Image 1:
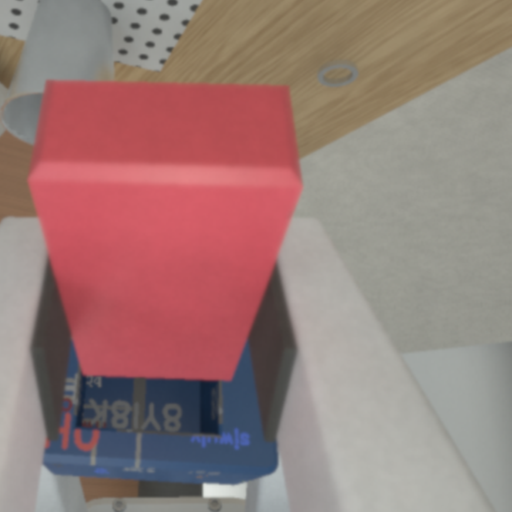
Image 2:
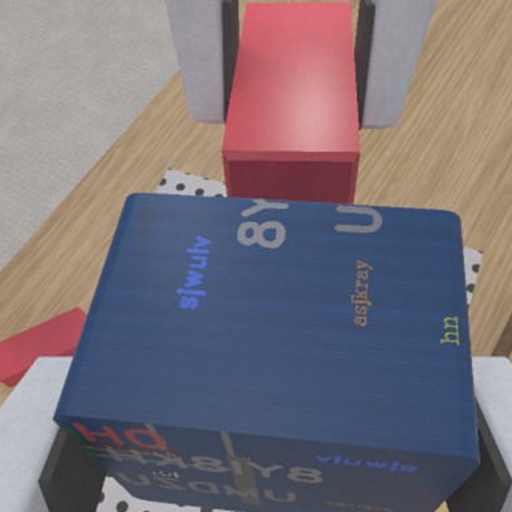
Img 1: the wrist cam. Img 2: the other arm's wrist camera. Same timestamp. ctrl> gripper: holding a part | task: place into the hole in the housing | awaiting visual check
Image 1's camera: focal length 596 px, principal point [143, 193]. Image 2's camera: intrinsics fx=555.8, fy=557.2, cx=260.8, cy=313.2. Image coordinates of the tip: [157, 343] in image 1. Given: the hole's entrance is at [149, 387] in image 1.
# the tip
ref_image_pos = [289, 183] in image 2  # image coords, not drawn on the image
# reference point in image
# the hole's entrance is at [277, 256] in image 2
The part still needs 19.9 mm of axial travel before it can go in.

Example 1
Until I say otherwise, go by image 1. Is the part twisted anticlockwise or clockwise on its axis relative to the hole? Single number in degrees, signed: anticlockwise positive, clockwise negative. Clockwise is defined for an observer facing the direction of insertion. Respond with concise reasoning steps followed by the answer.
Across its tip, its midline runs from [93, 341] to [221, 345]
Matched to the hole, that would run from [93, 340] to [221, 346]
So it's rolled about 1° anticlockwise
So: 1
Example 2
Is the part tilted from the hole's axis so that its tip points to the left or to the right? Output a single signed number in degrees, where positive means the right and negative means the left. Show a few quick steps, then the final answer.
Tip at [157, 343]
50 mm back along its center line: [164, 174]
If it were straight, that would be at [194, 213]
The difference has a component of 29.2 px to the left
At about 9.58 px/mm, that's 29.2 / 9.58 = 3.0 mm
Its tail end leans asin(3.0 / 50) = 3° that way, so its tip points to the right
So: 3
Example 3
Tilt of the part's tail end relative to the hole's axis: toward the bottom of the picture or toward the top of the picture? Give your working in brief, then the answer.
Tip at [157, 343]
50 mm back along its center line: [164, 174]
If it were straight, that would be at [194, 213]
The difference has a component of 39.4 px toward the top of the picture
At about 8.41 px/mm, that's 39.4 / 8.41 = 4.7 mm
Its tail end leans asin(4.7 / 50) = 5° that way, so its tip points toward the bottom of the picture
So: Up
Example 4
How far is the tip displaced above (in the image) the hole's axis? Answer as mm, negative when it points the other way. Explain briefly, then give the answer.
Tip at [157, 343], hole at [149, 387]
Gap along the axis ≈ 19.9 mm
Pushed straight in, it lands at [150, 369]
Its miss has a component of 18.2 px toward the top of the picture
Scale that way ≈ 5.06 px/mm
Offset = 18.2 / 5.06 = 3.6 mm
So: 3.6
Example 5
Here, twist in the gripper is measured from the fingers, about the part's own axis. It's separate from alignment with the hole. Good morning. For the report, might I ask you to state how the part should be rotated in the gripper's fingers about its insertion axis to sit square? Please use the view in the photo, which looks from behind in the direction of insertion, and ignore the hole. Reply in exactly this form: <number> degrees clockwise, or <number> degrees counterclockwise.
2 degrees counterclockwise
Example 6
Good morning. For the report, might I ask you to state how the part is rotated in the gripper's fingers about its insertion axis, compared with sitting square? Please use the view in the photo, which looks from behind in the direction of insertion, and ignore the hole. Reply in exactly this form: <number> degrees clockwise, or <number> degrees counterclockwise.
2 degrees clockwise
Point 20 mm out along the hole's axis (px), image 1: [157, 364]
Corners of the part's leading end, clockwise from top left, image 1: [96, 314], [220, 318], [222, 375], [91, 370]
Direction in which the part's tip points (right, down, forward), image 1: [0.01, 0.57, 0.82]
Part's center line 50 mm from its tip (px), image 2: [296, 44]
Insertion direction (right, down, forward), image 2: [-0.12, 0.85, -0.51]
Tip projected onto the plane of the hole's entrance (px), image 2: [278, 269]
